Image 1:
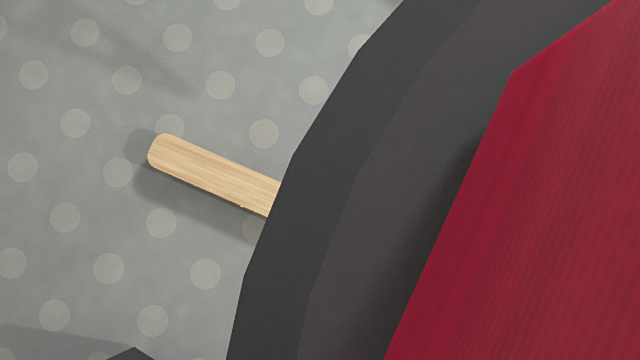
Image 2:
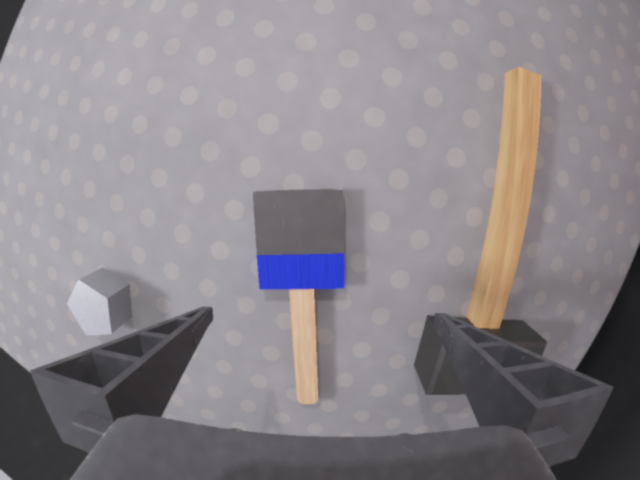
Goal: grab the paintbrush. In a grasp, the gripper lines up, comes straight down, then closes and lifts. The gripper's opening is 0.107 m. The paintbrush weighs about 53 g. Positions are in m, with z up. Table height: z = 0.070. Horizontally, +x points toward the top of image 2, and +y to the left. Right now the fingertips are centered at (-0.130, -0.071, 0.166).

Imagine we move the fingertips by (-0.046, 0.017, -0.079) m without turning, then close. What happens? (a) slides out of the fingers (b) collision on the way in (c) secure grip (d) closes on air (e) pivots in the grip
d

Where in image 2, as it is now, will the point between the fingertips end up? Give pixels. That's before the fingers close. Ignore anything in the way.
(301, 327)

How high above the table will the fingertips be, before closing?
0.018 m
